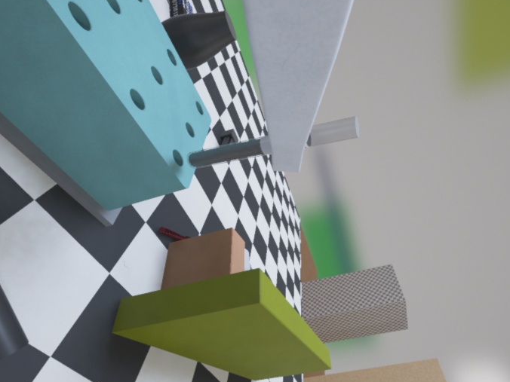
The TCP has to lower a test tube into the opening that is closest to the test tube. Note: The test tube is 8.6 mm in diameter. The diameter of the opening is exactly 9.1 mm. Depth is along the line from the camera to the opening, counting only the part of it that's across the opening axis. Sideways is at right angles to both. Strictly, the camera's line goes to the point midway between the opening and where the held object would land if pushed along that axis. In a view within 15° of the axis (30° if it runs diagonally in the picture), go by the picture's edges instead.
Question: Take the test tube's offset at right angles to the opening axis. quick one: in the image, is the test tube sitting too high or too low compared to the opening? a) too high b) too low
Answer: b
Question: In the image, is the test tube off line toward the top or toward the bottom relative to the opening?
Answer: Toward the bottom
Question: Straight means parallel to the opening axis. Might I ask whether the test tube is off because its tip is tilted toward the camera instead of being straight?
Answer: No
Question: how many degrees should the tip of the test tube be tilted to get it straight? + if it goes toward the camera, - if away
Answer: +15°
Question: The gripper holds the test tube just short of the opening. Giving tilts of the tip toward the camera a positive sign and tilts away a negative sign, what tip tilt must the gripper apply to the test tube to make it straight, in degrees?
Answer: +15°
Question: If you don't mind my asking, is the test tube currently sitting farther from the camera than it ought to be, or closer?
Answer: closer
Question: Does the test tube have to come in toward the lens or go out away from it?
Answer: out
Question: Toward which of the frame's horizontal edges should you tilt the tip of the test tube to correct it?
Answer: Toward the bottom edge
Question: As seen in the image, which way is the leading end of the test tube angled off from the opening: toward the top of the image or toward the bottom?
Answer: top
